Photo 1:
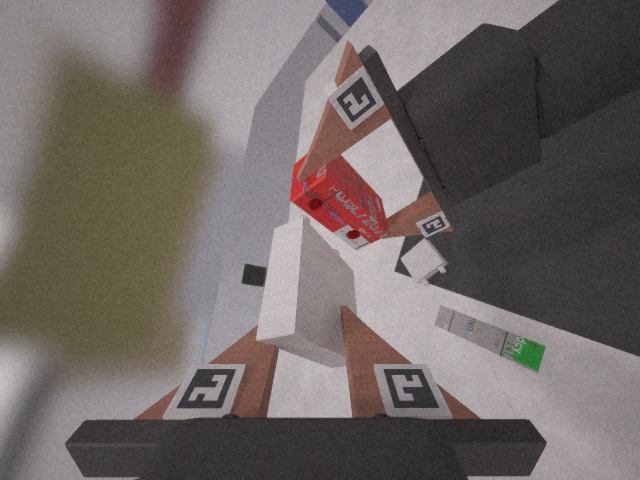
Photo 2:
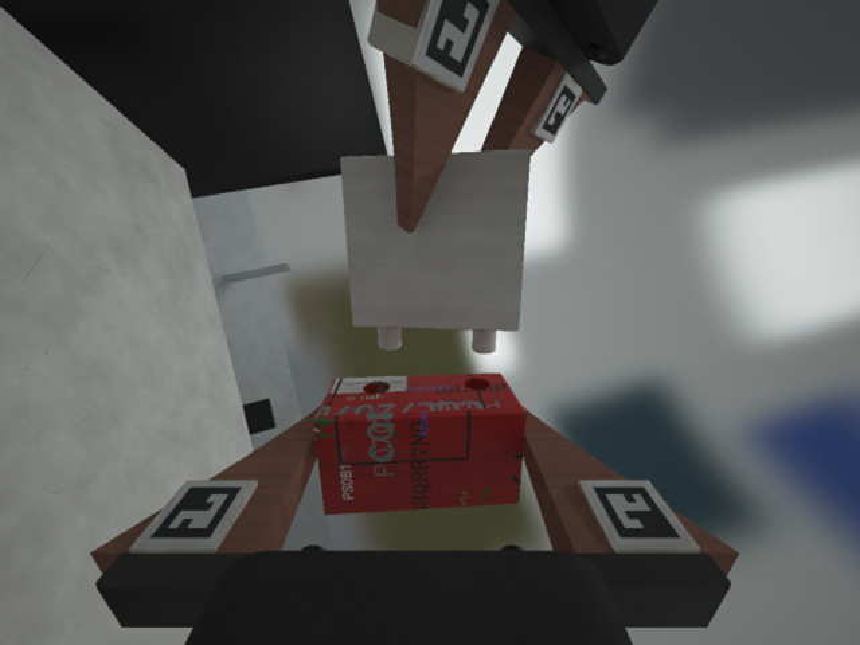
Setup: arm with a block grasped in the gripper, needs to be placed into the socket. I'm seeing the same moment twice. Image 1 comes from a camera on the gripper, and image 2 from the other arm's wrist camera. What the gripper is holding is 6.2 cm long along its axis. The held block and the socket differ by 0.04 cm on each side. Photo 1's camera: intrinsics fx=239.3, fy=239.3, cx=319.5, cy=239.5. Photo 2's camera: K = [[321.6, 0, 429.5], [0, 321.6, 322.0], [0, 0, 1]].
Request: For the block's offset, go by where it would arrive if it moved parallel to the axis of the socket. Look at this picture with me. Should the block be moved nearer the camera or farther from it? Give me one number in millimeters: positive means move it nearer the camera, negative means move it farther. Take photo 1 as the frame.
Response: +3.6 mm

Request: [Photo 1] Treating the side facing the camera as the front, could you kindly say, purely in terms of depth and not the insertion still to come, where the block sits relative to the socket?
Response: Behind it

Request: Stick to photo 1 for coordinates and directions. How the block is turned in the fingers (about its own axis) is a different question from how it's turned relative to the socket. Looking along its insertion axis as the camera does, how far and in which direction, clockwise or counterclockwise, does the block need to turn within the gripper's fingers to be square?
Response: It needs to turn 31° clockwise in the fingers.

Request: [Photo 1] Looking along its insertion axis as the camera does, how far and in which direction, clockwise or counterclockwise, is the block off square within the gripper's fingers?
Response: It's 31° counterclockwise off square in the fingers.

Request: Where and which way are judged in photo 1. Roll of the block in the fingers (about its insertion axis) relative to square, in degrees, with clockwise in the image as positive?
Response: -31°

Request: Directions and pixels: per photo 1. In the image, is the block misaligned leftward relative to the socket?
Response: Yes

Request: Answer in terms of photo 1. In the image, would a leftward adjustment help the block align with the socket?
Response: No

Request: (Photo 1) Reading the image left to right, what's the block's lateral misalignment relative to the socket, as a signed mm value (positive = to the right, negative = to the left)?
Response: -10.4 mm

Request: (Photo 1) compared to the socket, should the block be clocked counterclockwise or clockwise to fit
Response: counterclockwise
